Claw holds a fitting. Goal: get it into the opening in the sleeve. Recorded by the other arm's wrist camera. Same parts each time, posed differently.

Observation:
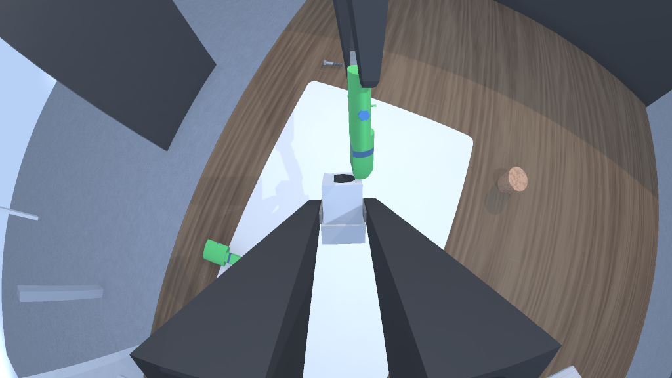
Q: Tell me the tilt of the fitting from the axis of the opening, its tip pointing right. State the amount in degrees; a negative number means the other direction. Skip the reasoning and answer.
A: 0

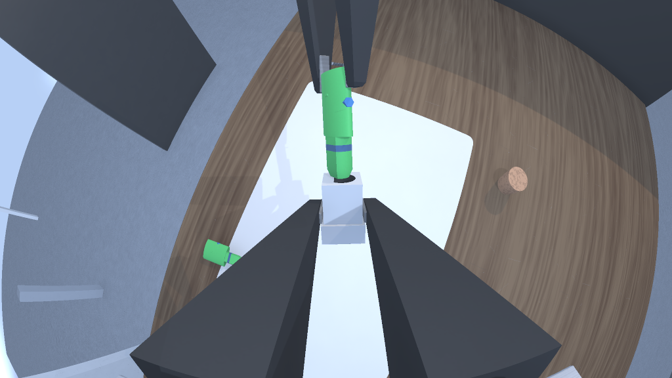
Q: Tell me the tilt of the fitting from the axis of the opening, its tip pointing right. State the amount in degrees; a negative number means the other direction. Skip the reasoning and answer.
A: 1

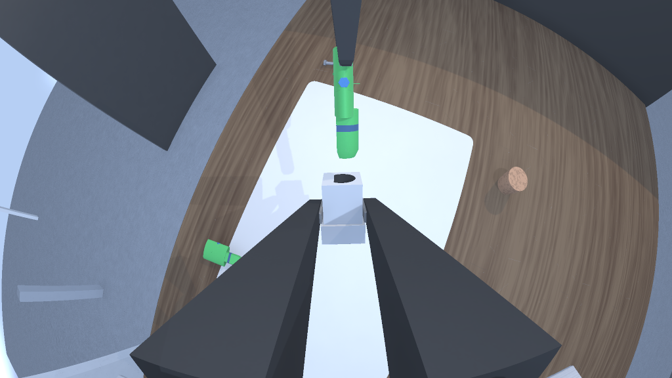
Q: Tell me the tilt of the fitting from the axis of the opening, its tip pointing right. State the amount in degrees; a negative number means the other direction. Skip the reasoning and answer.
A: 0

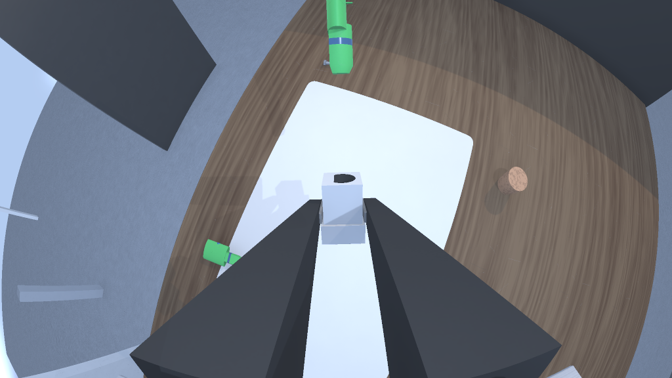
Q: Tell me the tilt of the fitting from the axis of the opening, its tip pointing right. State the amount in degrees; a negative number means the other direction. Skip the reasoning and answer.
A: 0

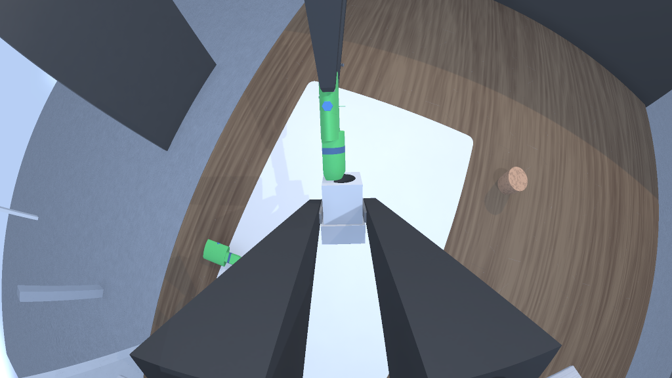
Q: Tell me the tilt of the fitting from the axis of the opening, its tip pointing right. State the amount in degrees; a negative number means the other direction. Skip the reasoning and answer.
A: 0

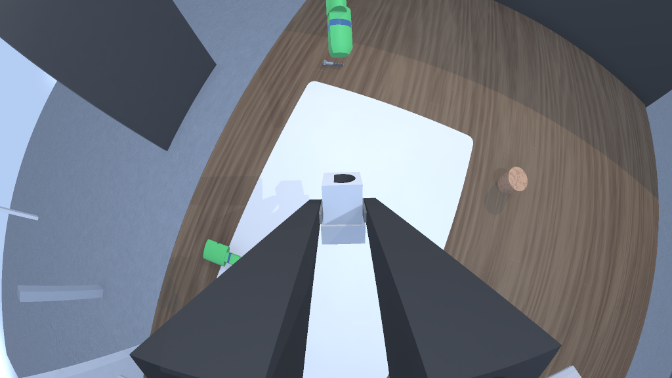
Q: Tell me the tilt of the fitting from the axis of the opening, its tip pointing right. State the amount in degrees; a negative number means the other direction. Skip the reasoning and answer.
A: 0

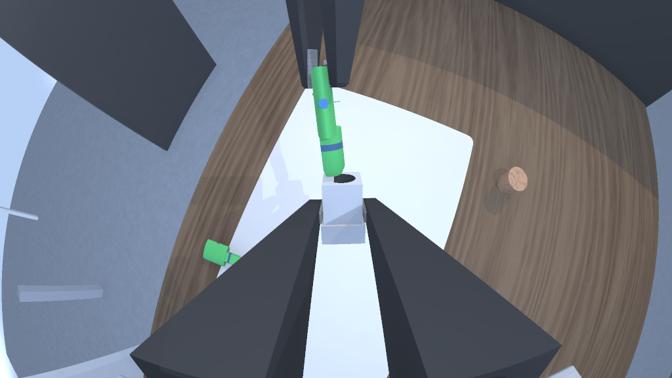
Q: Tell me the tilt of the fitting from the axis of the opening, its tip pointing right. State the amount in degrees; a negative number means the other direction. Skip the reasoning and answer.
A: 4

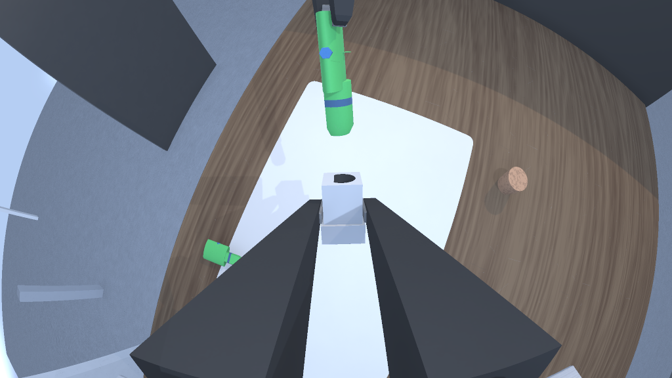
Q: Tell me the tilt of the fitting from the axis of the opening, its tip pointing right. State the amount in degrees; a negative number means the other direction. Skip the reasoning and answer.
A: 2
